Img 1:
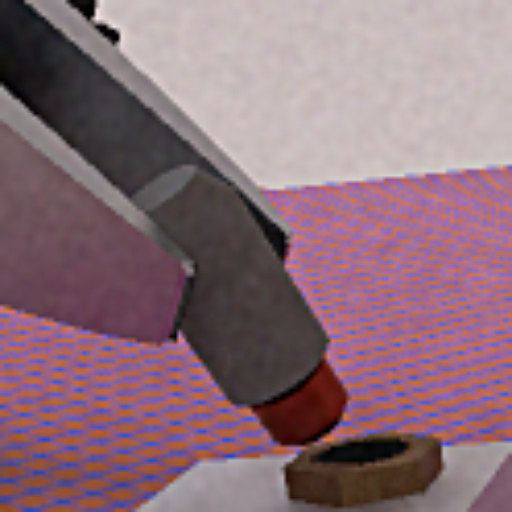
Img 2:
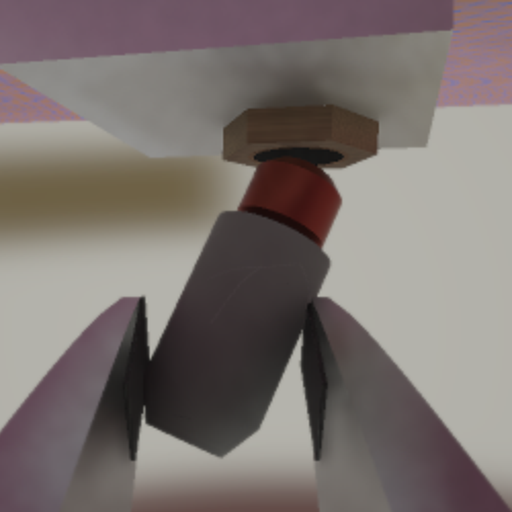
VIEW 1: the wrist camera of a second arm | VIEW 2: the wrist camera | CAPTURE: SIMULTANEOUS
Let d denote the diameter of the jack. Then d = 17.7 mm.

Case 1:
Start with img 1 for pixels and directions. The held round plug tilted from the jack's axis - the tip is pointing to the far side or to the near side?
far side

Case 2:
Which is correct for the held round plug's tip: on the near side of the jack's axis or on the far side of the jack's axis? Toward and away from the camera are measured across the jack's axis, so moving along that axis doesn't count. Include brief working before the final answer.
Img 1: tip at (316, 425), jack at (362, 452)
Img 2: tip at (304, 175), jack at (298, 157)
Let g be the gap along the axis, d the offset away from img 1's camera, and s the offset to the right in img 1
s ≈ -7.7 mm
In img 1 it looks 6.1 mm out along the axis: 0.97 g + 0.24 d = 6.1
In img 2 it looks 1.1 mm across the axis (right is positive): 0.89 d + 0.45 s = 1.1
Solving: g = 5.0 mm, d = 5.1 mm
So: far side

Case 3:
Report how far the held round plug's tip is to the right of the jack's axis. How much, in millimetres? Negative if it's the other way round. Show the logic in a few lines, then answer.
Tip at (316, 425), jack at (362, 452)
Gap along the axis ≈ 5.1 mm
Pushed straight in, it lands at (320, 451)
Its miss has a component of 41.1 px left
Scale that way ≈ 5.32 px/mm
Offset = 41.1 / 5.32 = 7.7 mm
So: -7.7

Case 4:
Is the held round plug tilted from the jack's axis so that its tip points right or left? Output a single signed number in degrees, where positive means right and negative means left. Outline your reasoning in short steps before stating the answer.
Tip at (316, 425)
50 mm back along its center line: (168, 202)
If it were straight, that would be at (272, 151)
The difference has a component of 109.1 px left
At about 5.75 px/mm, that's 109.1 / 5.75 = 19.0 mm
Its rear end leans asin(19.0 / 50) = 22° that way, so its tip points right
So: 22
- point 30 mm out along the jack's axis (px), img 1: (338, 291)
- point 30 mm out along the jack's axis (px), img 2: (295, 310)
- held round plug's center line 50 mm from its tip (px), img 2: (189, 427)
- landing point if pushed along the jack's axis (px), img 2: (304, 146)

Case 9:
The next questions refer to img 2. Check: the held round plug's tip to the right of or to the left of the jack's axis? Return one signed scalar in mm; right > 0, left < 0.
1.2
